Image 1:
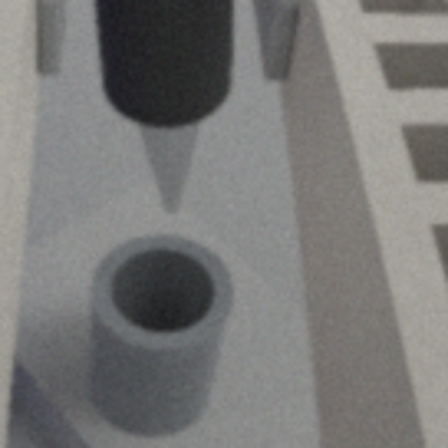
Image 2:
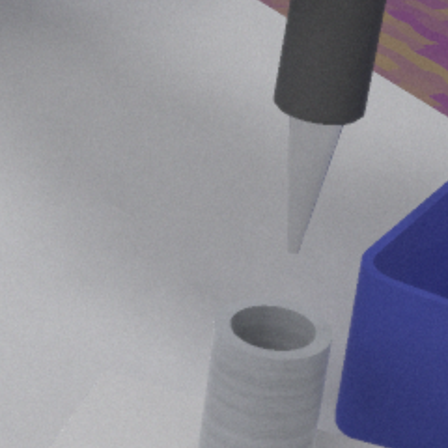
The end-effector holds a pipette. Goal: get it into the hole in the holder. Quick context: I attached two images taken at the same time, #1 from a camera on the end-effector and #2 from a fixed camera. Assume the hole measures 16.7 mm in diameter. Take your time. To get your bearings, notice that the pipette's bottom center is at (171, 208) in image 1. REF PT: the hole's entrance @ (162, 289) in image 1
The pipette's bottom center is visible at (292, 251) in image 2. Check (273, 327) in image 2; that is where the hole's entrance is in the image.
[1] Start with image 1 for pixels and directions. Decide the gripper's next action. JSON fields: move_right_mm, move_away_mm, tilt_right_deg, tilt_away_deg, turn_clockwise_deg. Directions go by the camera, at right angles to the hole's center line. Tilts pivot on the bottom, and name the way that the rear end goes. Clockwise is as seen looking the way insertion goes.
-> {"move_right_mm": 0.2, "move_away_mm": -2.4, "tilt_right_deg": 5, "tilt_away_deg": 5, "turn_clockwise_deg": 0}

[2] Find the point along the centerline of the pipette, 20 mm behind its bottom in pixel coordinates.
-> (168, 122)

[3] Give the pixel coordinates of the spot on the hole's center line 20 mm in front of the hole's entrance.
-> (172, 212)

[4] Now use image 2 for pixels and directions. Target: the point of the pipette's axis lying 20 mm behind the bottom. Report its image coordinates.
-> (310, 151)

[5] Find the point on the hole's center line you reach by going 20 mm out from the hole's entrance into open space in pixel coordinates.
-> (286, 236)

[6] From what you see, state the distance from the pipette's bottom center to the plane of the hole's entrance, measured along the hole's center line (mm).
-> 17.9

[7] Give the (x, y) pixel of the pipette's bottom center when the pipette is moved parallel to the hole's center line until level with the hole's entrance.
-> (280, 333)

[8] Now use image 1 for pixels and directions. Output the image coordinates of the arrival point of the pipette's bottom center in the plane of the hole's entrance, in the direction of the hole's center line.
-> (162, 277)

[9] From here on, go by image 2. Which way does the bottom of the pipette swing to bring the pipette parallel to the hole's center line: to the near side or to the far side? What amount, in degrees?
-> 6 degrees to the far side

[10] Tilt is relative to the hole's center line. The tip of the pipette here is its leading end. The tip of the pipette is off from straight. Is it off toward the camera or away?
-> toward
